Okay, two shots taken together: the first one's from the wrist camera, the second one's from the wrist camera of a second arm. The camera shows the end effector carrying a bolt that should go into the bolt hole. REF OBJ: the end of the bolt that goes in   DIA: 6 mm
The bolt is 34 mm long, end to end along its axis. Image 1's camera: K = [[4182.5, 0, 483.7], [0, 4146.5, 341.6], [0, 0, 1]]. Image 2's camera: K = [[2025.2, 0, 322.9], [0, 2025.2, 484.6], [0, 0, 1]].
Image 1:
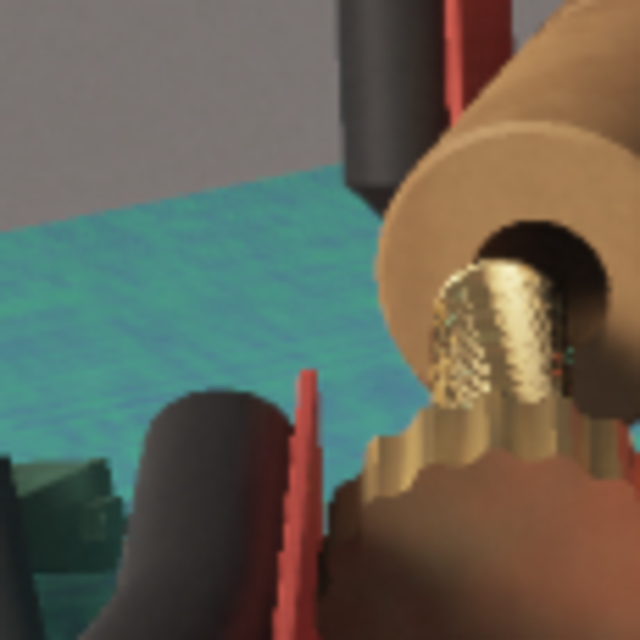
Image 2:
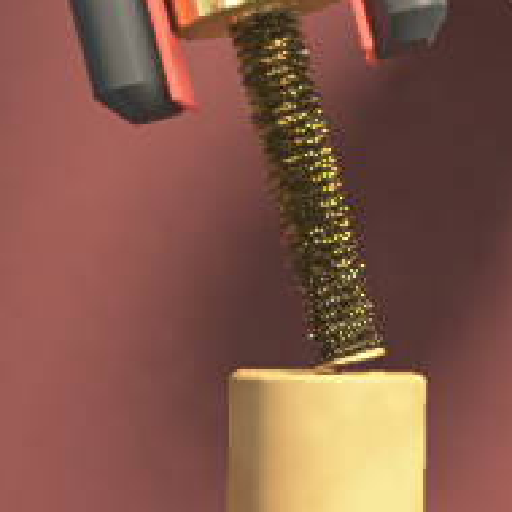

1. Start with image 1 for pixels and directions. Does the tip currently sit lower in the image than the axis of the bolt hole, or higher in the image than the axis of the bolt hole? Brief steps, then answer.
Tip at (499, 319), bolt hole at (540, 287)
Gap along the axis ≈ 0.8 mm
Pushed straight in, it lands at (504, 313)
Its miss has a component of 29.0 px down in the image
Scale that way ≈ 21.28 px/mm
Offset = 29.0 / 21.28 = 1.4 mm
So: lower
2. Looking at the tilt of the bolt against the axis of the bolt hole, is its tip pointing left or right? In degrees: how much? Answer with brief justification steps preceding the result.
Tip at (499, 319)
30 mm back along its center line: (508, 593)
If it were straight, that would be at (295, 592)
The difference has a component of 206.8 px right
At about 26.15 px/mm, that's 206.8 / 26.15 = 7.9 mm
Its rear end leans asin(7.9 / 30) = 15° that way, so its tip points left
So: 15° left
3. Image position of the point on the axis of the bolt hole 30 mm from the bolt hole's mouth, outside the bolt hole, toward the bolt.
(342, 554)
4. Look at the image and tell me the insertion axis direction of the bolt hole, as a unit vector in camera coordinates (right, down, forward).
[0.26, -0.34, 0.90]
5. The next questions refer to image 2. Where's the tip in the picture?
(350, 362)
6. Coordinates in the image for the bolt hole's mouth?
(327, 373)
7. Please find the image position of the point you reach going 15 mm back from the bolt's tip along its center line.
(302, 174)
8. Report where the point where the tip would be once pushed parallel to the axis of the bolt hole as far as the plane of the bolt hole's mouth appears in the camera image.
(349, 373)
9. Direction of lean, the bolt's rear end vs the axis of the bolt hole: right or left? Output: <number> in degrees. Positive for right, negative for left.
-15
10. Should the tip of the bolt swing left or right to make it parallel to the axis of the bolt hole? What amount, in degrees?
15° left
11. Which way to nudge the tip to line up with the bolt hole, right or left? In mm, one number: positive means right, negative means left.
-1.7
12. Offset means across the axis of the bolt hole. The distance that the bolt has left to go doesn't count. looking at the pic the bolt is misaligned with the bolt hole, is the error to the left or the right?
to the right
